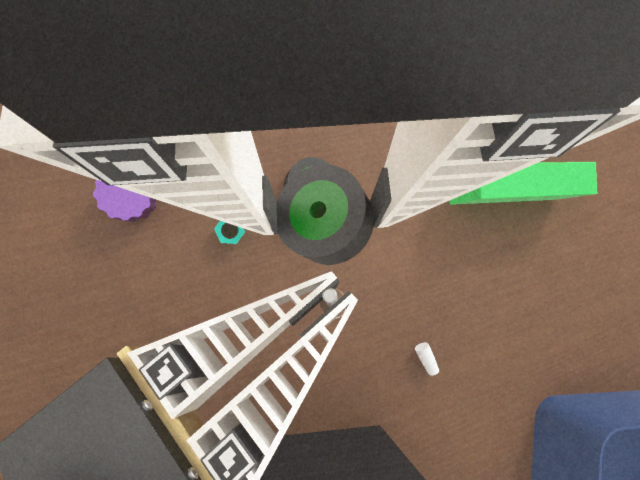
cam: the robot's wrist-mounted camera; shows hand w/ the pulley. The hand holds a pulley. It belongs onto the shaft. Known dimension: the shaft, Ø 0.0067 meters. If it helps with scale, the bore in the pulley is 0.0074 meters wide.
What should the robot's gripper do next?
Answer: Swing the pulley's rear end 15° to the right, pivoting on its leading end. Move the pulley 1.6 mm to the left and 32.8 mm toward the bottom of the picture. Then guide it straight on.
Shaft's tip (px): (329, 294)
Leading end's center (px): (331, 222)
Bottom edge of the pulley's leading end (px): (332, 265)
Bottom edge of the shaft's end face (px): (329, 300)
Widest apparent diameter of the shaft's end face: 11 px
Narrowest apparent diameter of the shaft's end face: 11 px
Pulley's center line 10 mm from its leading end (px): (324, 216)
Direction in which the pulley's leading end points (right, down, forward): [0.34, 0.22, 0.91]
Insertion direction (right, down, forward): [0.08, 0.24, 0.97]
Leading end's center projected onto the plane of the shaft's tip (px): (332, 226)
